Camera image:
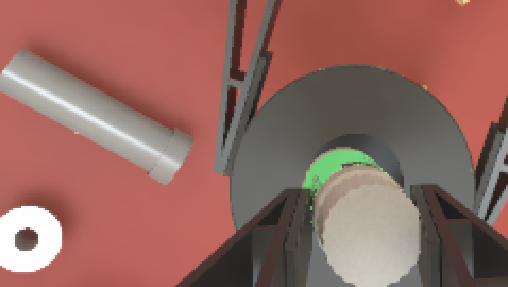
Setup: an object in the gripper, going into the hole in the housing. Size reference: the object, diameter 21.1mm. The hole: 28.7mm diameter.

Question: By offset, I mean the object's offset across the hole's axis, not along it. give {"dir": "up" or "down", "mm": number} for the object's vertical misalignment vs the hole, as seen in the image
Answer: {"dir": "up", "mm": 3}
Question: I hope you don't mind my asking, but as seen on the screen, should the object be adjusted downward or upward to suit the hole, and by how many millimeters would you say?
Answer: Downward, 3 mm
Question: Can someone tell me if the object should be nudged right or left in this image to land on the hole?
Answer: It should be nudged right.
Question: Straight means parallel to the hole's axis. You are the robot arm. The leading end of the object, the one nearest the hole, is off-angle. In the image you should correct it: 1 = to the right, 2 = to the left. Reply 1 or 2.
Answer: 1
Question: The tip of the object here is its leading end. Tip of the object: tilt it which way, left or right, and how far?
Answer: 8° to the right
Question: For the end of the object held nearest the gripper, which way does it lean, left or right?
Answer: right
